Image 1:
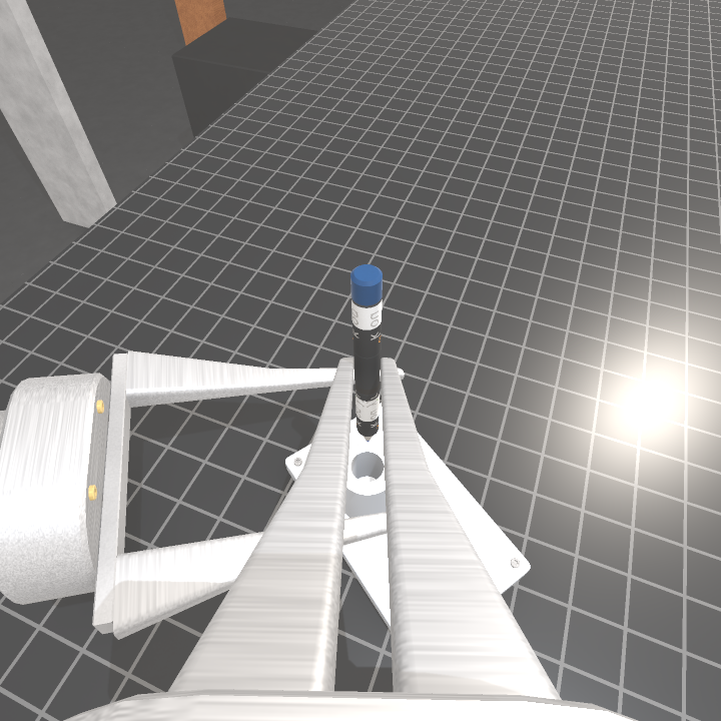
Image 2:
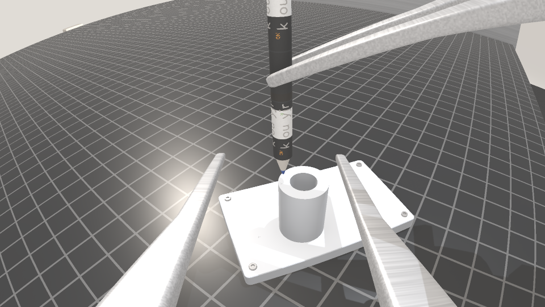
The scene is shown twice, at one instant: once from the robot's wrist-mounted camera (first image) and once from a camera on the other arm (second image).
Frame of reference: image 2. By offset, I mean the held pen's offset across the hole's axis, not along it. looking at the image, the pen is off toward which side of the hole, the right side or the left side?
the left side
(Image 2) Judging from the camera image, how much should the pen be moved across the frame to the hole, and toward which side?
10.2 mm toward the right
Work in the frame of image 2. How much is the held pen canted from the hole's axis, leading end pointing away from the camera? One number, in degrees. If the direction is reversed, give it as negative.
1
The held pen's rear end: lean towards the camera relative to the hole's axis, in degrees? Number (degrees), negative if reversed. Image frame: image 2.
1
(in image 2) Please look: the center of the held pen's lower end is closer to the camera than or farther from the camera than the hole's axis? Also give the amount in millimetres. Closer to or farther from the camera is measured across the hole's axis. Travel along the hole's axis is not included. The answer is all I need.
2.3 mm farther
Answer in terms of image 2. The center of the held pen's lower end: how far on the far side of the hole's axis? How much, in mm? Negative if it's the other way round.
2.3
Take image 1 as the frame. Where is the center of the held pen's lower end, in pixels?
(367, 441)
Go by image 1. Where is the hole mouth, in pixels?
(367, 466)
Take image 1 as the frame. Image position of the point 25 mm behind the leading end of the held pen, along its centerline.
(367, 409)
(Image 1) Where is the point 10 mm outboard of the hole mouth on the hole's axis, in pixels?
(367, 455)
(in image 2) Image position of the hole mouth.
(303, 181)
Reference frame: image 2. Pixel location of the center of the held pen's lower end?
(283, 173)
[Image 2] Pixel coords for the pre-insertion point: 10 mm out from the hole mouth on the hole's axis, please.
(304, 165)
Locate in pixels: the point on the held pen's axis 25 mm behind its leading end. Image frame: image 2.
(282, 130)
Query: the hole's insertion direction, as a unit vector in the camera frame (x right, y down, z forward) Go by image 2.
[0.02, 0.82, 0.58]
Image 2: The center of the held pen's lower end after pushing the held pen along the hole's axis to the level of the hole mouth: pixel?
(283, 178)
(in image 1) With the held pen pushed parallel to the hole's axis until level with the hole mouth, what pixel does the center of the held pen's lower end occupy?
(367, 444)
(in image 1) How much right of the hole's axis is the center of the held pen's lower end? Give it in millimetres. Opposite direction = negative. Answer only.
0.1
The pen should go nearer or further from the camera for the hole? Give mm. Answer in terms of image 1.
Nearer, 10.5 mm.
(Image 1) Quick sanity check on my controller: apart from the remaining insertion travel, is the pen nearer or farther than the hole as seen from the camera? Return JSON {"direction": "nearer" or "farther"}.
{"direction": "farther"}
